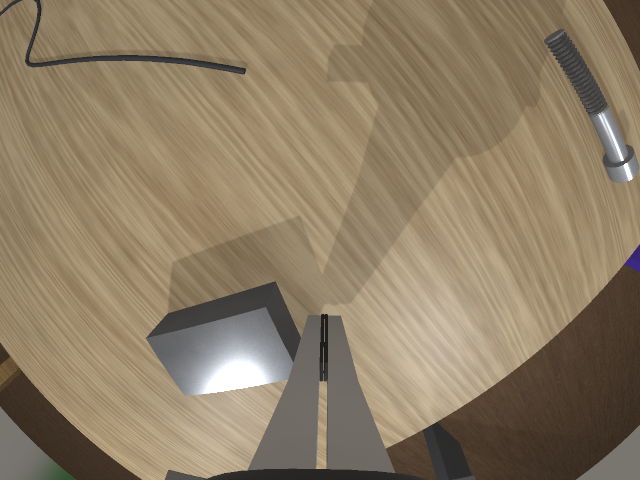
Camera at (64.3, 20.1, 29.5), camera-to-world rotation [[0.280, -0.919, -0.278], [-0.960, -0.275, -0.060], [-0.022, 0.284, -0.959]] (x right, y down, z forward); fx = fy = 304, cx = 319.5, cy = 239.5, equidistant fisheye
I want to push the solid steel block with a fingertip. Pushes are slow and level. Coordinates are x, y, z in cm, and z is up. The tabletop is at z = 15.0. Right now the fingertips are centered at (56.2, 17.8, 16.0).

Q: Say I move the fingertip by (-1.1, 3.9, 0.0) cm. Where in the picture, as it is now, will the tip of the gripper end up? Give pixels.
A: (246, 319)

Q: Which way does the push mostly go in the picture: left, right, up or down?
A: left

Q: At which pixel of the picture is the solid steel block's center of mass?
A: (225, 343)

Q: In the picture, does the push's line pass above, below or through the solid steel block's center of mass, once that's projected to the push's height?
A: Above it

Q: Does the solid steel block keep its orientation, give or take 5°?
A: No.

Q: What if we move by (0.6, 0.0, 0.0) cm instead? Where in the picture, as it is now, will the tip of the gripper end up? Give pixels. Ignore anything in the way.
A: (327, 313)
